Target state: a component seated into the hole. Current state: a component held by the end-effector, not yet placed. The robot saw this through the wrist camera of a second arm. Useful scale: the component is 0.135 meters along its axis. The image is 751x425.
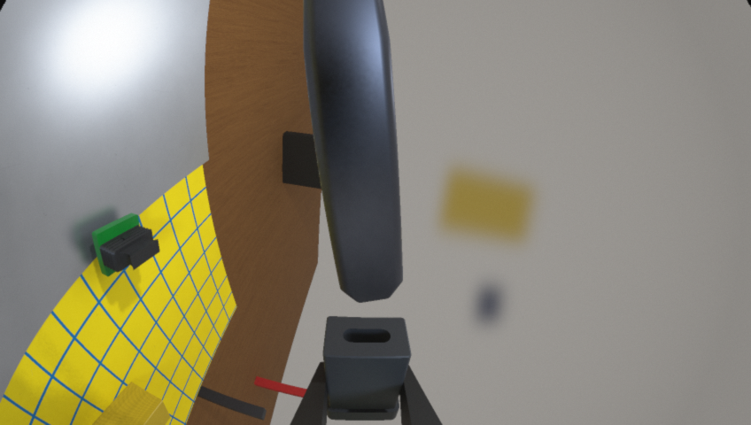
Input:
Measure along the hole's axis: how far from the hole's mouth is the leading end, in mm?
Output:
23.9 mm
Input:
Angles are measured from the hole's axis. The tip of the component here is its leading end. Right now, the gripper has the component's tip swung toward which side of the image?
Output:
Right
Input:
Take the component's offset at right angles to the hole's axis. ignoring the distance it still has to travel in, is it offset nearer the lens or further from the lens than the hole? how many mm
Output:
nearer the lens, 8.9 mm
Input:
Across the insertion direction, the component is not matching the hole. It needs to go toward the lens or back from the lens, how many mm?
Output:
Back from the lens, 8.9 mm.
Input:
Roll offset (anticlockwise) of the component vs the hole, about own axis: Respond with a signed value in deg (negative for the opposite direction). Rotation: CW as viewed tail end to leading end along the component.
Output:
+5
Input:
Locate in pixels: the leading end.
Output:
(373, 296)
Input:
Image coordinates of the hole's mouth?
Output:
(366, 335)
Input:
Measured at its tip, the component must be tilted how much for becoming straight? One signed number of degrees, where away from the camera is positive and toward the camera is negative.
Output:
-2°
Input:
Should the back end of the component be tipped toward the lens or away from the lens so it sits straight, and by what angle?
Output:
Away from the lens, 2°
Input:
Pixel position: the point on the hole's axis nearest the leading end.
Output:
(372, 271)
